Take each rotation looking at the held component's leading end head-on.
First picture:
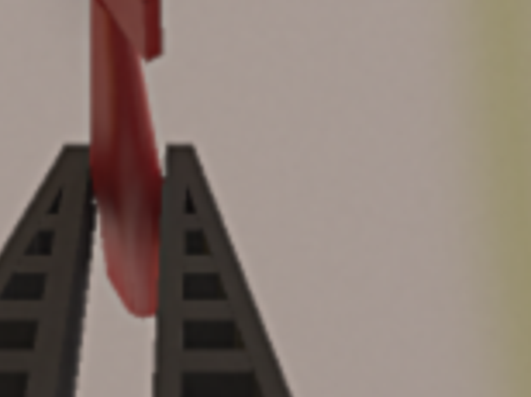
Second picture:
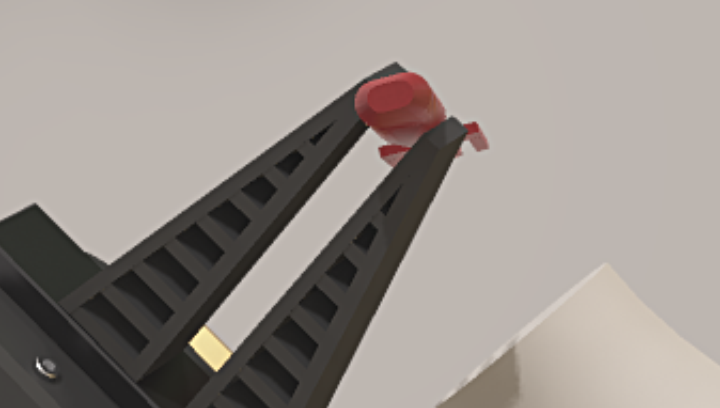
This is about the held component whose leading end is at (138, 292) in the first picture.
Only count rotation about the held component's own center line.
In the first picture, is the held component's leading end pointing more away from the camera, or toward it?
away
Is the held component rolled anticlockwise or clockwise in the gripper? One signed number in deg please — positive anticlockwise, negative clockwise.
-31
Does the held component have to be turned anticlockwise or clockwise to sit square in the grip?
anticlockwise
